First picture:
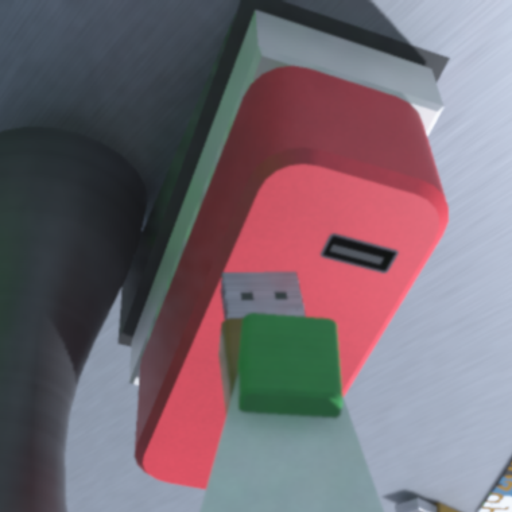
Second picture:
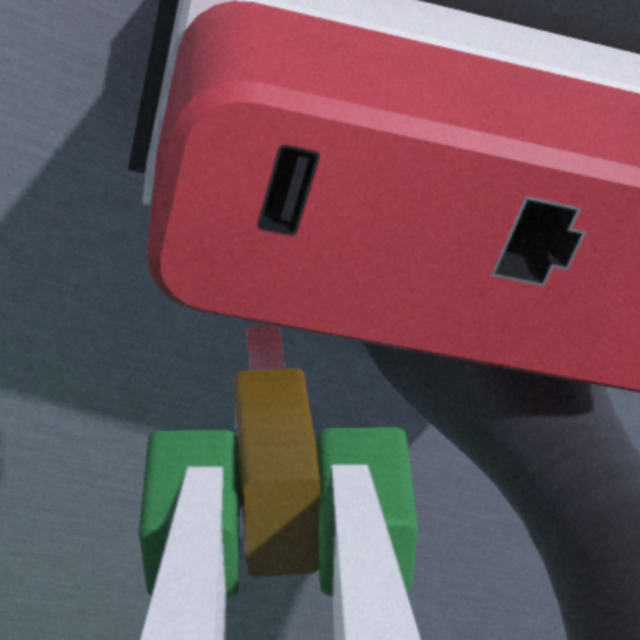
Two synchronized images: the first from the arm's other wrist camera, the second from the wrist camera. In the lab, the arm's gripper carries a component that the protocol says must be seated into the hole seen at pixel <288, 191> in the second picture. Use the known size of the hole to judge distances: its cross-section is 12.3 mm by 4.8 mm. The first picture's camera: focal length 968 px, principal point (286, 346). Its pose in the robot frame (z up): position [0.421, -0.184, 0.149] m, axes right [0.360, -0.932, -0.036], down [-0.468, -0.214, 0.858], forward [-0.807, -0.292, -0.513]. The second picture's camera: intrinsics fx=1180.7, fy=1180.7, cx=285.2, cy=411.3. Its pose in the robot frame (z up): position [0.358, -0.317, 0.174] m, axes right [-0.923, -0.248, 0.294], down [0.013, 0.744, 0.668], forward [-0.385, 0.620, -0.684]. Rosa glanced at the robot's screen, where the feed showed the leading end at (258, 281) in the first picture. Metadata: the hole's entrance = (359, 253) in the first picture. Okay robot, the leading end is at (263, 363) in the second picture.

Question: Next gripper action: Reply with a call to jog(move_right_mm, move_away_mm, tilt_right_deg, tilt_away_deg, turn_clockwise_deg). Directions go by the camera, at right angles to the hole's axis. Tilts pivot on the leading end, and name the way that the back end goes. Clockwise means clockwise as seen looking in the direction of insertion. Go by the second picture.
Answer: jog(4.6, -18.4, -3, 5, 15)
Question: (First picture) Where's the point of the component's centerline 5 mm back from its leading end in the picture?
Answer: (262, 303)
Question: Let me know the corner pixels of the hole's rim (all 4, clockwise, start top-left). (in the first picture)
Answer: (332, 234), (397, 252), (385, 271), (321, 255)
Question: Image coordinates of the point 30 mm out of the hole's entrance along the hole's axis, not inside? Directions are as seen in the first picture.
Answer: (381, 378)
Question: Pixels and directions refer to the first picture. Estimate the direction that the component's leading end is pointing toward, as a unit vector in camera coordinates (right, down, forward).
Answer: [-0.14, -0.73, 0.67]
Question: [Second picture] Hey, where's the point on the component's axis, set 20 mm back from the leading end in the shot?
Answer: (274, 454)
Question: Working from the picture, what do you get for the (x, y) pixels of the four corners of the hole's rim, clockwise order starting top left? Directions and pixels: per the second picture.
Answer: (281, 146), (317, 154), (293, 233), (259, 226)
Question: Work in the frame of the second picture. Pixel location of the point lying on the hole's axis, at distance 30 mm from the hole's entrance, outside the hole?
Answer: (298, 325)
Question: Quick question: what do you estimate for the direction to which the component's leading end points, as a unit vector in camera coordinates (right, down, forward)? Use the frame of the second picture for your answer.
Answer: [-0.08, -0.58, 0.81]
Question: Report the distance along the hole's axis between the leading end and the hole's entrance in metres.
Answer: 0.013 m
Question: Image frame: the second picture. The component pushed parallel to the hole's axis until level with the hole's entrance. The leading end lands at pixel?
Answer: (261, 307)
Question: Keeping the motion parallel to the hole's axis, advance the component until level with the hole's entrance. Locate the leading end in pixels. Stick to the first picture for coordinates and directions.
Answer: (255, 230)
